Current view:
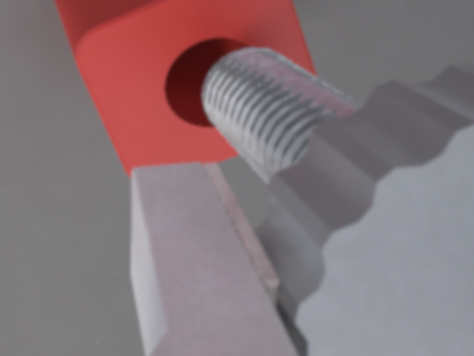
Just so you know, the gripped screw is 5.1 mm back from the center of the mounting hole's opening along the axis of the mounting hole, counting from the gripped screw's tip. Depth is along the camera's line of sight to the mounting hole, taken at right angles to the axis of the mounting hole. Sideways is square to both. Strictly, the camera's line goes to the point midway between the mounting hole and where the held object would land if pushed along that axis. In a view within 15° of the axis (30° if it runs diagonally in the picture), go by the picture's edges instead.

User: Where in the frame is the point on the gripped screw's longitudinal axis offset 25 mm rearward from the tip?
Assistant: (299, 134)
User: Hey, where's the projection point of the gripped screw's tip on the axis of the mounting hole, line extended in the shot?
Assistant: (221, 93)
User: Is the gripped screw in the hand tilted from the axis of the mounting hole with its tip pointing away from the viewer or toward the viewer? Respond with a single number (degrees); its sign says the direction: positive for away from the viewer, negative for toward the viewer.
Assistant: 7
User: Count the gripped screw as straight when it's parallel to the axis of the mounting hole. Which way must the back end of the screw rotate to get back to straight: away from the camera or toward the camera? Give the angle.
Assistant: Away from the camera, 7°
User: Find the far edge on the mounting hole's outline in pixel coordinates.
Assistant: (241, 117)
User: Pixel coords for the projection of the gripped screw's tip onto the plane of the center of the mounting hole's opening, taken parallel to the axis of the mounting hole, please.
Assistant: (239, 81)
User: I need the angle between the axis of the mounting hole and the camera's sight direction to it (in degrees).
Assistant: 31
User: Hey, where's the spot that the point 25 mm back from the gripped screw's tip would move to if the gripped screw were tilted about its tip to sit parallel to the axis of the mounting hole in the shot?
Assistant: (299, 152)
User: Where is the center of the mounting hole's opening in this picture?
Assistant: (214, 83)
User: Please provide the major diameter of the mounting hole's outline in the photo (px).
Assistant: 102
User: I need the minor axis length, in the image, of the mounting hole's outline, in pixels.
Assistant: 86
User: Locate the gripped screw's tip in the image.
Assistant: (248, 91)
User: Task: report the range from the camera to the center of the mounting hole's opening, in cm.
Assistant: 16.2 cm
